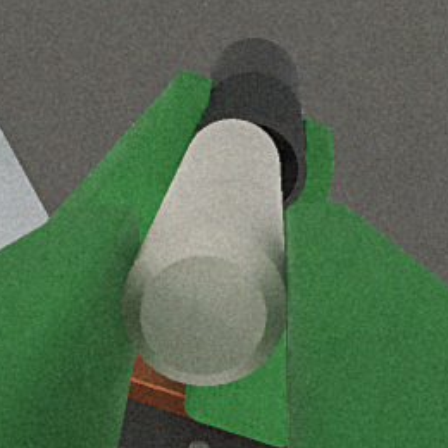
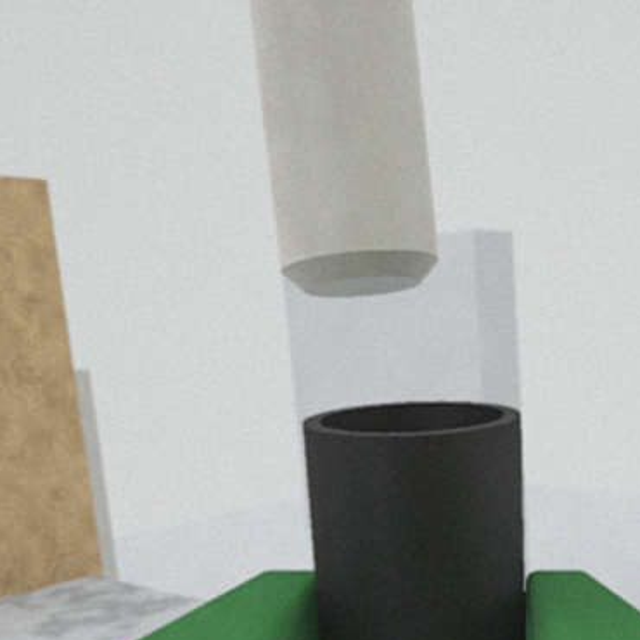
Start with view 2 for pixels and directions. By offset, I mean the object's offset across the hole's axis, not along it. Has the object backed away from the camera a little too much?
Yes
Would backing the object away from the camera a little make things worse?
Yes
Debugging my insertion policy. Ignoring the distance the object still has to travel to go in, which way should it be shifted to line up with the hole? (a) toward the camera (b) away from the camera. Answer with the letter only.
a
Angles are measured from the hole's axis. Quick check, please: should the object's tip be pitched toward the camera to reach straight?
No
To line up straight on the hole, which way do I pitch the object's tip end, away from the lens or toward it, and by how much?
Away from the lens, 10°
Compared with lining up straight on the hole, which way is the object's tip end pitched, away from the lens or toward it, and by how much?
Toward the lens, 10°
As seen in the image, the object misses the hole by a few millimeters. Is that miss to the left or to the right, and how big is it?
To the left, 4.1 mm
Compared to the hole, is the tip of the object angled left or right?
Right.
